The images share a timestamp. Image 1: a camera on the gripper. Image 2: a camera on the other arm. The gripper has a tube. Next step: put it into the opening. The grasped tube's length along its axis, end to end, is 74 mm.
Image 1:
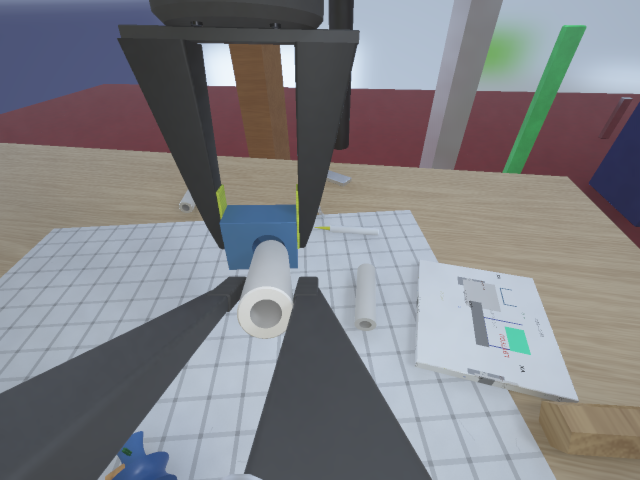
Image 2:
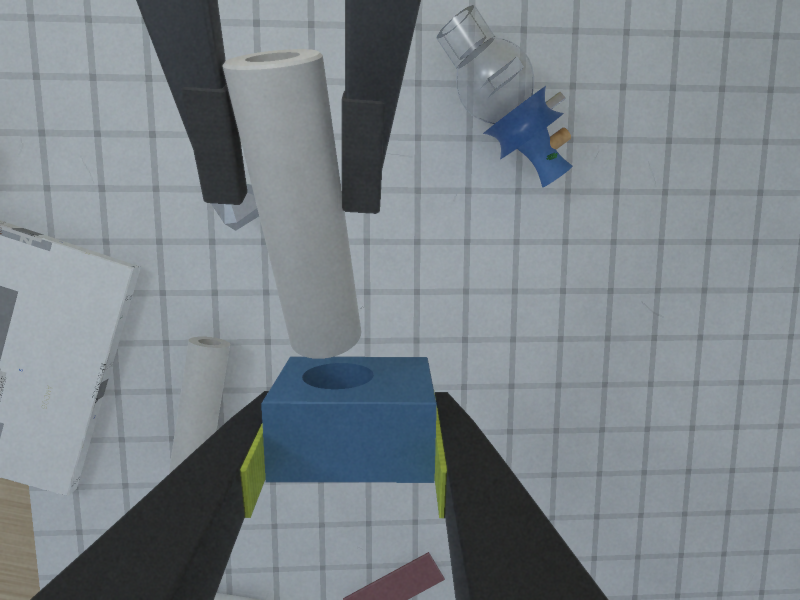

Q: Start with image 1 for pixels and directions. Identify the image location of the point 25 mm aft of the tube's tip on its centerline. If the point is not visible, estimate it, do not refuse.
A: (269, 270)

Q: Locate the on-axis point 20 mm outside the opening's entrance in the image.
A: (265, 268)

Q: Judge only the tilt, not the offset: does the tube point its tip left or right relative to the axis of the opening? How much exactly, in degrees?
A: 0.6° left

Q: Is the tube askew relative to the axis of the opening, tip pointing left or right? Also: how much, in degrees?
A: 0.6° left

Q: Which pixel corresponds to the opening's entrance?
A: (268, 248)

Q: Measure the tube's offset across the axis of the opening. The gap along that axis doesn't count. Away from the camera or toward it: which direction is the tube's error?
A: Toward the camera.

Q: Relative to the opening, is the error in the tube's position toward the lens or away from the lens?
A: Toward the lens

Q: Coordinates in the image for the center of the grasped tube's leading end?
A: (271, 256)

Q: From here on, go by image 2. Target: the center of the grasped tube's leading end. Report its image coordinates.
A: (325, 335)

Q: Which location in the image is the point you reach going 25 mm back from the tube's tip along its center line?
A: (311, 260)

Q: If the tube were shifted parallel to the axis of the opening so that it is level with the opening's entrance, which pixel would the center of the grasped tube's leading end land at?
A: (326, 380)

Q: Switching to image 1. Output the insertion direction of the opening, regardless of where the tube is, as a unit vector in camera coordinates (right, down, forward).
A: [-0.06, -0.56, 0.82]

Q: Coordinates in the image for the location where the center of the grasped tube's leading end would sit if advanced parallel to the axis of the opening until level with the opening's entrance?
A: (272, 243)

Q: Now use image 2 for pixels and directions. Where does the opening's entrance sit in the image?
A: (338, 375)

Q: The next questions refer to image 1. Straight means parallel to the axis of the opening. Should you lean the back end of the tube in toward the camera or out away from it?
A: away

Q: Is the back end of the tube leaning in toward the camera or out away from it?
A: toward
